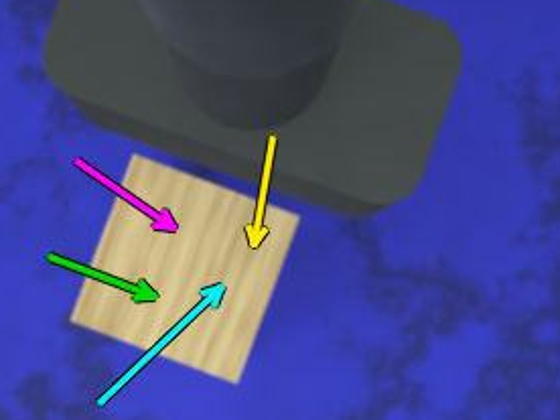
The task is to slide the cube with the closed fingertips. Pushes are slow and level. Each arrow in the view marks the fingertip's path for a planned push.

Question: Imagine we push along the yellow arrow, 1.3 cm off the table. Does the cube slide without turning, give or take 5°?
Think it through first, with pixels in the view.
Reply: The push goes from (272, 138) to (254, 244).
In the view, it goes mostly down.
The center of mass is at (191, 270).
The push's line passes right of the center of mass.
Pushing down, right of the center of mass, turns it clockwise.
Answer: No.
